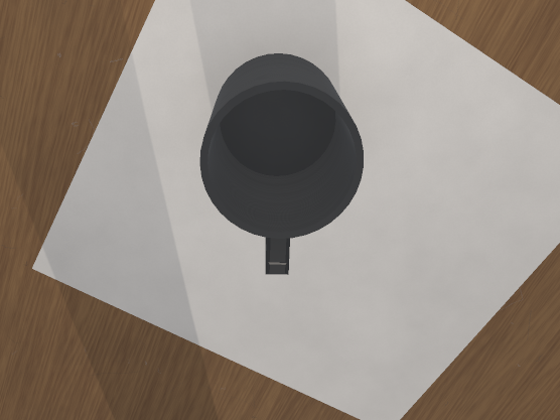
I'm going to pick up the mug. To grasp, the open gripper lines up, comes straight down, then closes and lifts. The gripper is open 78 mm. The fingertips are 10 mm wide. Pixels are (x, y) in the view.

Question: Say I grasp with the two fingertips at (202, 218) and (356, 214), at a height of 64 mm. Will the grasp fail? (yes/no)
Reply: no
